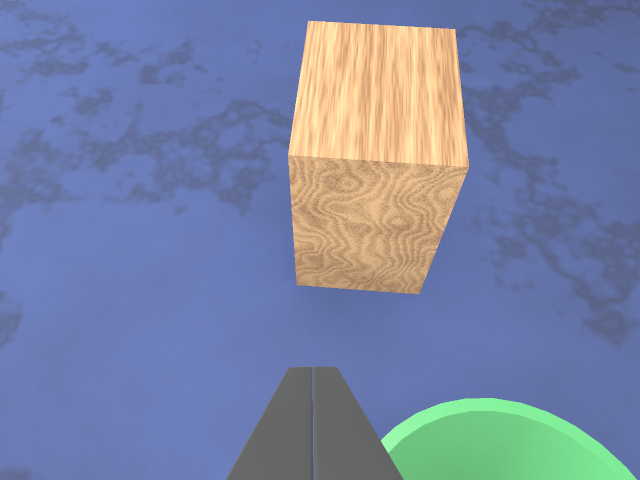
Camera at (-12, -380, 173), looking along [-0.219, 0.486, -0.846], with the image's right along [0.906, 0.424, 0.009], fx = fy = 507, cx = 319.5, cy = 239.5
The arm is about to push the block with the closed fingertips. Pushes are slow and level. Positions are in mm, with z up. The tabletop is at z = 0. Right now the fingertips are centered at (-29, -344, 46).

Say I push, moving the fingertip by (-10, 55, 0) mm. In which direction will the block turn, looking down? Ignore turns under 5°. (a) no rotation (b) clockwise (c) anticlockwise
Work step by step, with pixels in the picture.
The push goes from (312, 373) to (359, 201).
In the picture, it goes mostly up.
The center of mass is at (368, 169). Projected to the push's height, it's at (371, 150).
The push's line passes through the center of mass.
Pushing up, through the center of mass, slides it with almost no turn.
Answer: a

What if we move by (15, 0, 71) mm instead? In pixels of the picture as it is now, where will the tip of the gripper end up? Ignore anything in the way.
(418, 250)

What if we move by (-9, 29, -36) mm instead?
(324, 320)

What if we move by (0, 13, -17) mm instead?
(331, 353)

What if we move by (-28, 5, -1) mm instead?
(227, 314)
